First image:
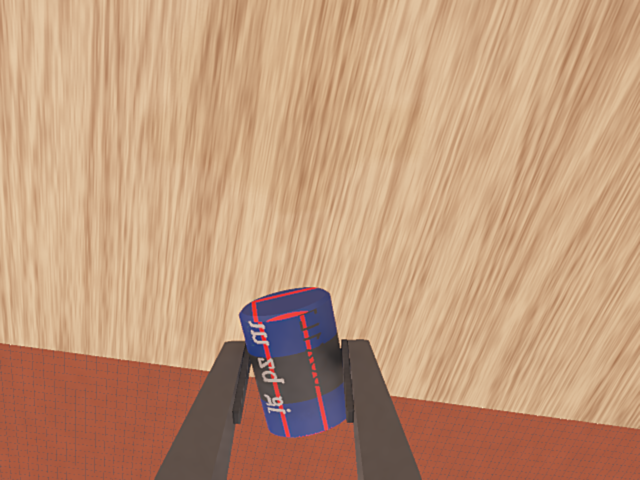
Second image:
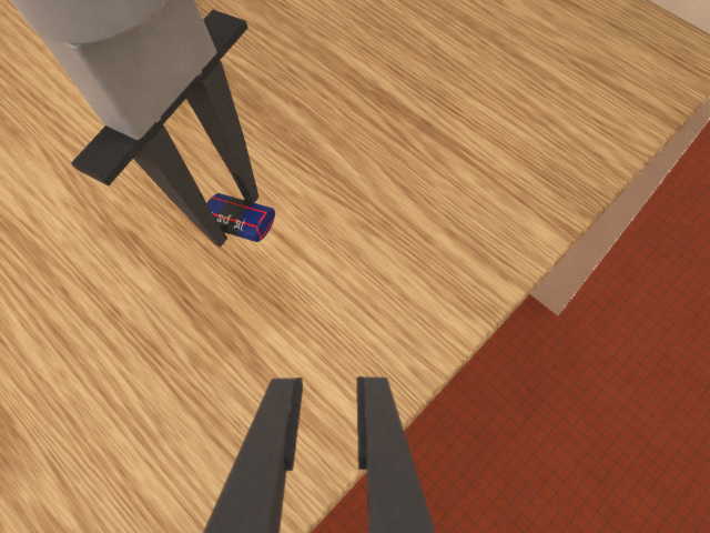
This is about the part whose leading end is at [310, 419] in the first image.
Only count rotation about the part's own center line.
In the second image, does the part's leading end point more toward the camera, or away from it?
toward
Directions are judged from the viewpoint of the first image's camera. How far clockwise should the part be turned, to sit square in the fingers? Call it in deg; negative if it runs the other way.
+9
